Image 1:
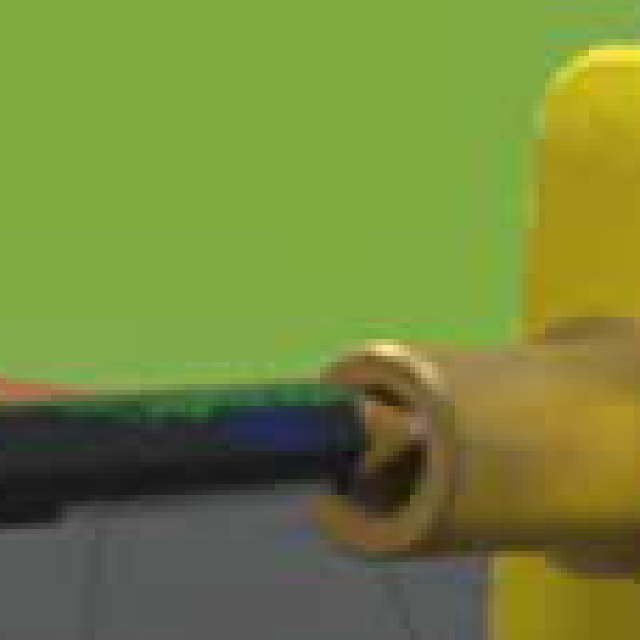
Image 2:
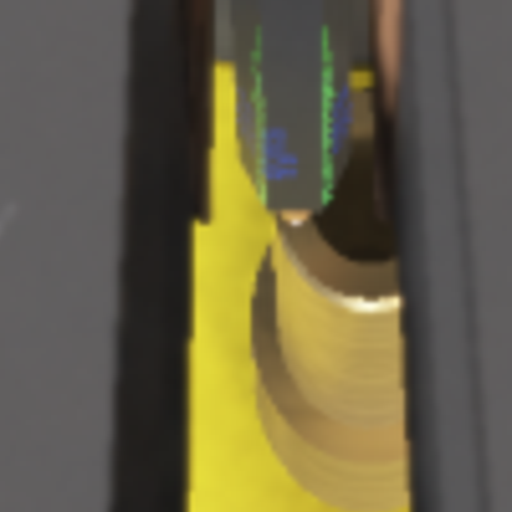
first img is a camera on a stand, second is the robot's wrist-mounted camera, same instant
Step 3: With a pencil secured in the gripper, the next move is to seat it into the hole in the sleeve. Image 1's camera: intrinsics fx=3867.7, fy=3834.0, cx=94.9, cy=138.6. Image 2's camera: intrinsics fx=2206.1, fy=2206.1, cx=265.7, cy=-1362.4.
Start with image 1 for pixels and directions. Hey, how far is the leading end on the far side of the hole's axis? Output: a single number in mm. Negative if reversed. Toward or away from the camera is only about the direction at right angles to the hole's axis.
-5.2

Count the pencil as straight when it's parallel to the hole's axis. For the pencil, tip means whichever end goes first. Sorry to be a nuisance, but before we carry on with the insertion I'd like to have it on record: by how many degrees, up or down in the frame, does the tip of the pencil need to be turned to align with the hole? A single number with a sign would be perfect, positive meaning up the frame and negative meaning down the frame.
-2.3°

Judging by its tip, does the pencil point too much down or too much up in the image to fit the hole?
up

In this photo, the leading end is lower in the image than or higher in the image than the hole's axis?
higher
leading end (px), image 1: [423, 428]
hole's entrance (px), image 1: [372, 452]
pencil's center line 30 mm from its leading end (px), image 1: [61, 459]
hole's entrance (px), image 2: [368, 193]
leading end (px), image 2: [295, 218]
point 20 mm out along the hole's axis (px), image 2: [370, 60]
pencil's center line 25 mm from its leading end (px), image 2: [291, 29]
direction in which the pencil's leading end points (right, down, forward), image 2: [0.01, 0.84, 0.54]
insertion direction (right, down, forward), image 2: [0.02, 0.82, 0.58]
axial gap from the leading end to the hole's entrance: 1.5 mm
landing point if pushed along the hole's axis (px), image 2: [295, 227]
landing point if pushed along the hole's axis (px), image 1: [440, 428]
